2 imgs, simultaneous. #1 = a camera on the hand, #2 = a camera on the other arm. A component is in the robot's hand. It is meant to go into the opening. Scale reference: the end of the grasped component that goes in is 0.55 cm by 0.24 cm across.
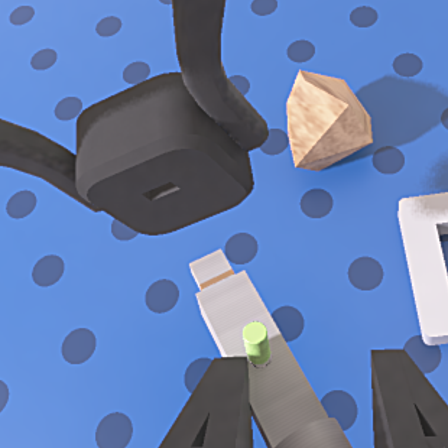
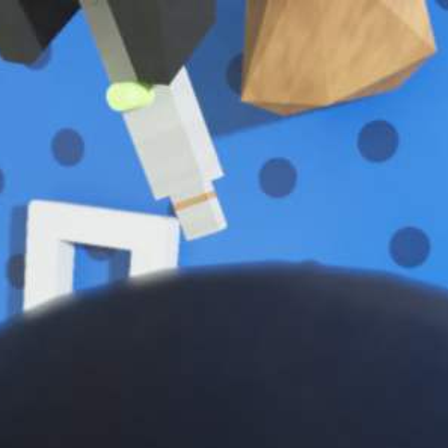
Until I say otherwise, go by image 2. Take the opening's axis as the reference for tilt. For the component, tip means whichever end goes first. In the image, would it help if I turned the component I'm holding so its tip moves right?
No
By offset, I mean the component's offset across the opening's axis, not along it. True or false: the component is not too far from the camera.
True
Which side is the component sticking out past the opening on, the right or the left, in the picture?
left
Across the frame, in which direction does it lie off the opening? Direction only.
left
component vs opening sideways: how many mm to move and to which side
10.1 mm, right
